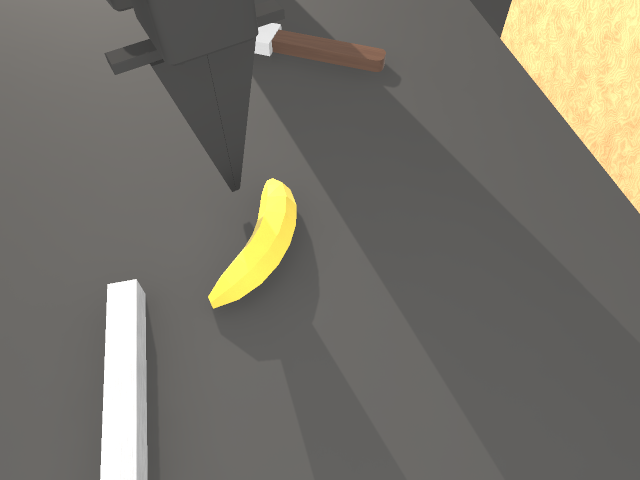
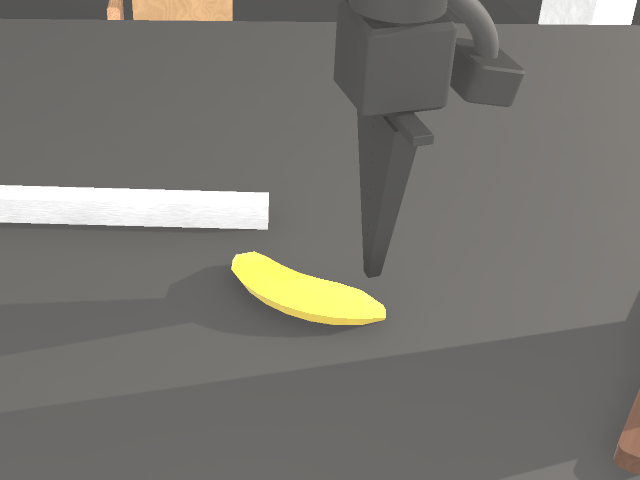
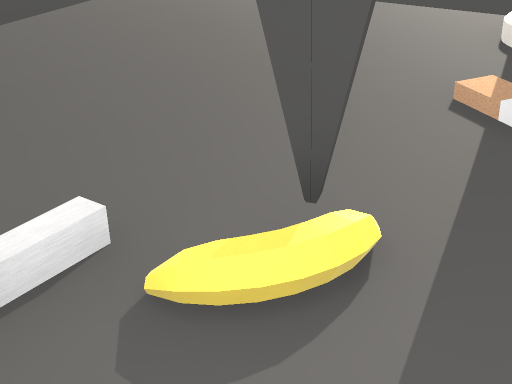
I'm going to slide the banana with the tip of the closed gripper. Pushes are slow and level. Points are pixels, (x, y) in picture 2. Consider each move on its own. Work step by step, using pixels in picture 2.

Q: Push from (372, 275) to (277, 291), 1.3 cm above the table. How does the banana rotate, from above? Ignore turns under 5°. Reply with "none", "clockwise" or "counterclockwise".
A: Center of mass: (296, 290)
The line of the push goes through the center of mass.
The fingertip meets that side 55° from head-on, so it slides along it, and the force ends up left of the center of mass.
That turns it clockwise.
Answer: clockwise

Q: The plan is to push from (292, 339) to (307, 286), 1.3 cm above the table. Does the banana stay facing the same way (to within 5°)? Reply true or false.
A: Center of mass: (296, 290)
Looking along the push, its line passes 0.6 cm right of the center of mass.
Pushing on the right turns it counterclockwise.
Answer: false
